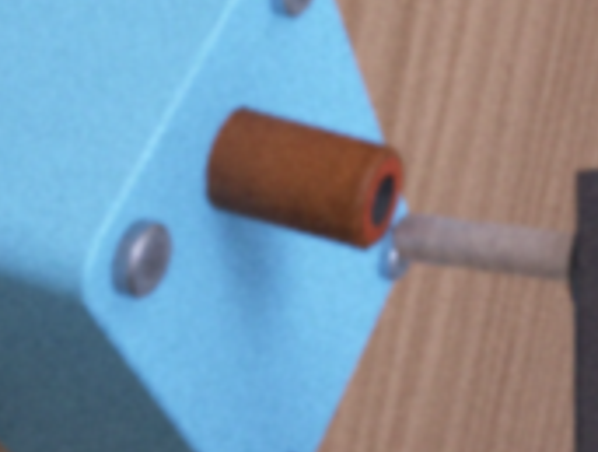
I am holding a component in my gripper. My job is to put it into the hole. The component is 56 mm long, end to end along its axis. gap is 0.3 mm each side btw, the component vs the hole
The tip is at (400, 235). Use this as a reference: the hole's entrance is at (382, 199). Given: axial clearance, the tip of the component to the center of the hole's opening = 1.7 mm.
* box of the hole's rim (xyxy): [370, 172, 394, 227]
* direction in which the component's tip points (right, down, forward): [-0.91, -0.08, 0.41]
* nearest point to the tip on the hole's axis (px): (401, 205)
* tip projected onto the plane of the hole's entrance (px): (381, 230)

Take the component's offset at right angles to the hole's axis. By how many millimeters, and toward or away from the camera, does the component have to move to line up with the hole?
2 mm toward the camera.

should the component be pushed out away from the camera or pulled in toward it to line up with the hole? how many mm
pulled in toward the camera, 2 mm

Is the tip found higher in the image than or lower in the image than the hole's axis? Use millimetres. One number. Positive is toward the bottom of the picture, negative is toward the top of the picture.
2

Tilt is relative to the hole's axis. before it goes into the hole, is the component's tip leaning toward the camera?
no

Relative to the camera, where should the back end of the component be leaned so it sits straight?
Away from the camera
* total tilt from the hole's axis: 15.2 degrees
